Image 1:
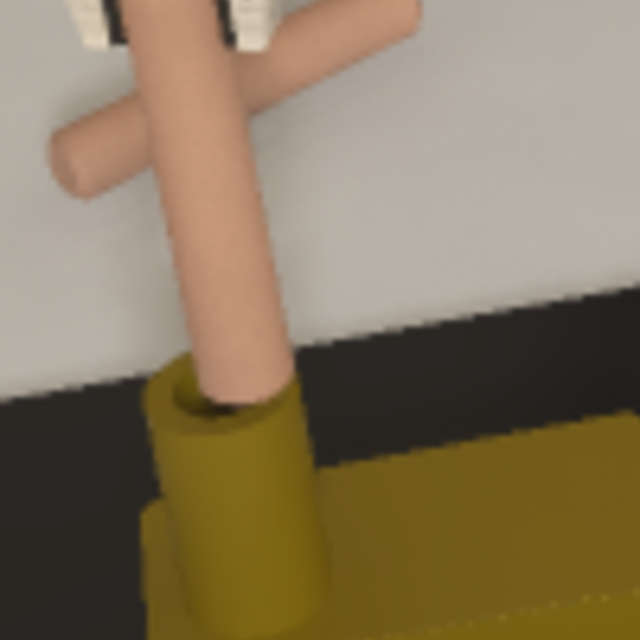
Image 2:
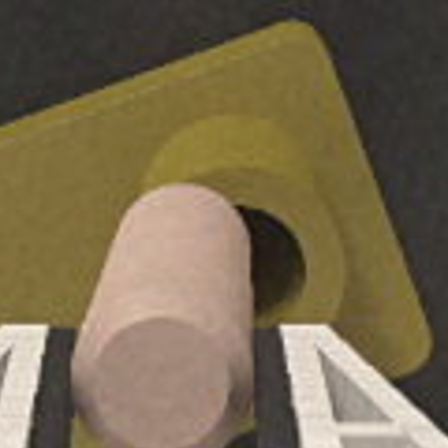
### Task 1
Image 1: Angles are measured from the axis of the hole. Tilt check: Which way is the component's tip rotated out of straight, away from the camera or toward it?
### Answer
The tip is rotated 3.7° away from the camera.
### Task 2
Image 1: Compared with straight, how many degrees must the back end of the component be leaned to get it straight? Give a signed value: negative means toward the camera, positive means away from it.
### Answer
+3.7°
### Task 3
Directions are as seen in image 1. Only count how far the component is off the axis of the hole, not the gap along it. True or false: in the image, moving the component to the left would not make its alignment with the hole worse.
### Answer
True
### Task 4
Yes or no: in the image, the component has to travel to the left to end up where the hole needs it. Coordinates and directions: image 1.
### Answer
Yes
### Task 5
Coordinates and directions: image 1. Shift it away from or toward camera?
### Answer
Away
